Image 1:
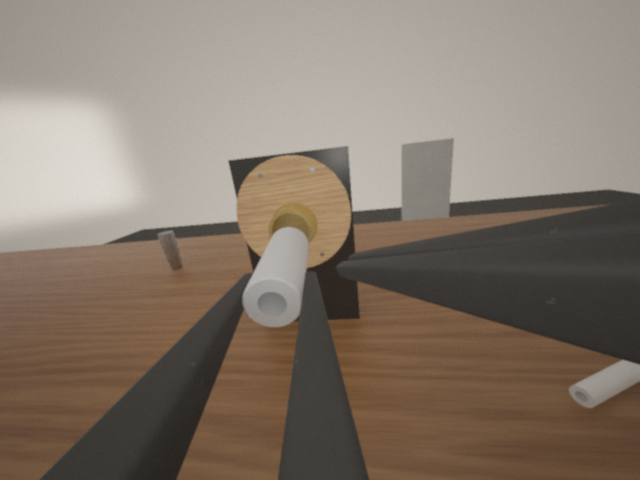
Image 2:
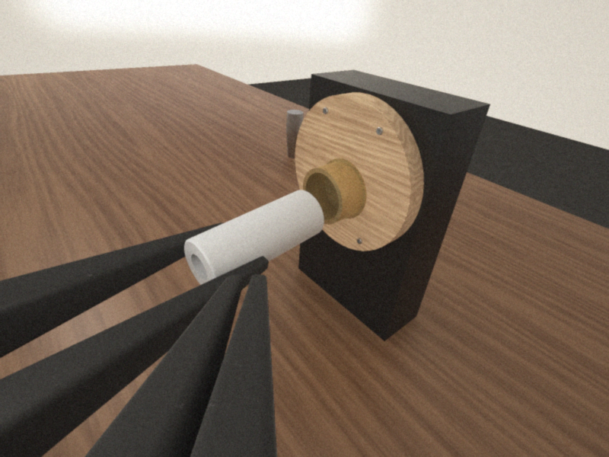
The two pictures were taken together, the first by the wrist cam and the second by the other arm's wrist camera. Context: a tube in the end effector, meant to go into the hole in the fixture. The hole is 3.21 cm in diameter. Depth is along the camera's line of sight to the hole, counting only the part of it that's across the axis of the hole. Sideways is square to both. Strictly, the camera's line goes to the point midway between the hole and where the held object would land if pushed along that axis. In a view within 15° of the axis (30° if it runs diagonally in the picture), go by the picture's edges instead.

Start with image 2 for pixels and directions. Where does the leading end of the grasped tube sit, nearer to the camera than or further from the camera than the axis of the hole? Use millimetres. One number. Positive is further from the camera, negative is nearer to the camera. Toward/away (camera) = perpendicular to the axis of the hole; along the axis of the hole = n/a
4

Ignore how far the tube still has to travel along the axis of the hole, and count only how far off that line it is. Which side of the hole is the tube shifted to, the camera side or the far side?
The far side, 4 mm.

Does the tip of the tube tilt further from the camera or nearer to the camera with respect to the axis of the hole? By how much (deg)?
further, 2°

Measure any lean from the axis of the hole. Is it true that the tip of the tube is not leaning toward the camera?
Yes

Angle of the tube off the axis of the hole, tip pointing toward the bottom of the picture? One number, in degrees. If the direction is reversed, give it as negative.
-5

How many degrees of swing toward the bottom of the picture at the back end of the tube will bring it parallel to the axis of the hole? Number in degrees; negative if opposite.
-5

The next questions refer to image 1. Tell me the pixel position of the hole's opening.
(290, 231)

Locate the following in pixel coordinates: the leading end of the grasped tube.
(289, 245)

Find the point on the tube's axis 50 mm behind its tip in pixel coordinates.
(280, 276)

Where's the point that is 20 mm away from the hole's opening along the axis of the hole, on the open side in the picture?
(285, 239)

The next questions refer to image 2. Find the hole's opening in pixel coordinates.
(321, 196)

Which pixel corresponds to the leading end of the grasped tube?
(306, 212)

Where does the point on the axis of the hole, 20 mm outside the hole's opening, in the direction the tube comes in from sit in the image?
(297, 205)

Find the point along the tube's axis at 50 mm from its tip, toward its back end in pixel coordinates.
(243, 244)

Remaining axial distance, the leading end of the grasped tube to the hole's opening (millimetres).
12 mm

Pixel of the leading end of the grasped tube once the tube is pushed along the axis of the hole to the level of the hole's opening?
(320, 207)

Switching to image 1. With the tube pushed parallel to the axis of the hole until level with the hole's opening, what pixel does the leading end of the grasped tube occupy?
(292, 239)

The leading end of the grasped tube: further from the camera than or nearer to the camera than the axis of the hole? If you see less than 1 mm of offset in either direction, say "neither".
further
